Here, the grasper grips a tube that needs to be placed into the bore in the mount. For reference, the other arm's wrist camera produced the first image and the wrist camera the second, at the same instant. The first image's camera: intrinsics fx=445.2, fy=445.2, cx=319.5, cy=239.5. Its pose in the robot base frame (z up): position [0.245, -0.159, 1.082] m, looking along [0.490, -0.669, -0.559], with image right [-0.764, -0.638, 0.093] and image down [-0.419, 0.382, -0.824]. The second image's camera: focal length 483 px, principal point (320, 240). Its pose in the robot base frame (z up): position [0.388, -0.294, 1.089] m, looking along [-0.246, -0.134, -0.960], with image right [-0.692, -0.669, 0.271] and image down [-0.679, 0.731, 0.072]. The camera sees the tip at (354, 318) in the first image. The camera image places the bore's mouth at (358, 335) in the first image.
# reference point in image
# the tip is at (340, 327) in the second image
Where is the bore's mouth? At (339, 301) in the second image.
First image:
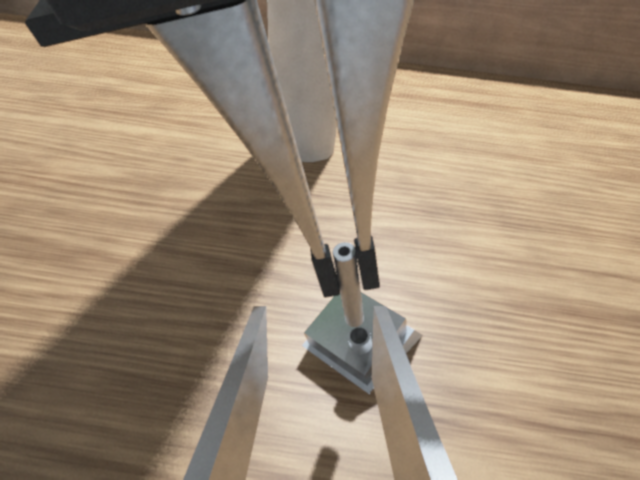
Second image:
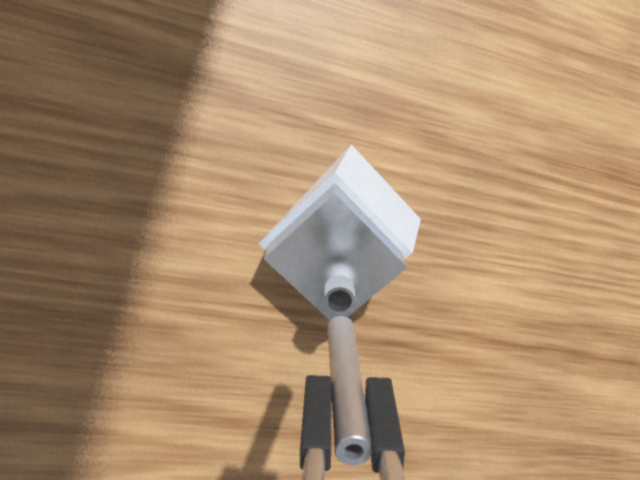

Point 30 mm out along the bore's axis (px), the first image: (351, 307)
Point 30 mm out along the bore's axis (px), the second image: (341, 345)
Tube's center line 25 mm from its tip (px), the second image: (345, 372)
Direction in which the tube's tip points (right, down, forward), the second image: [-0.02, -0.37, 0.93]
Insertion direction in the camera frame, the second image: [0.02, -0.36, 0.93]
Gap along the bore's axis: 19.1 mm
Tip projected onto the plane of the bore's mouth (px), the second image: (339, 300)
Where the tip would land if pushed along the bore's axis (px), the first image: (358, 335)
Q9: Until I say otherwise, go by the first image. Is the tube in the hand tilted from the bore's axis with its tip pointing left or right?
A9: Left
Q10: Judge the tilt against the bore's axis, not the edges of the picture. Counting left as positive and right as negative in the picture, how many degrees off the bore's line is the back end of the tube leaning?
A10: -2°
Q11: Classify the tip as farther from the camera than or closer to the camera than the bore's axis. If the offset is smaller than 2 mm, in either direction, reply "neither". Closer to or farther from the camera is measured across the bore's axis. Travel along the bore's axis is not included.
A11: neither
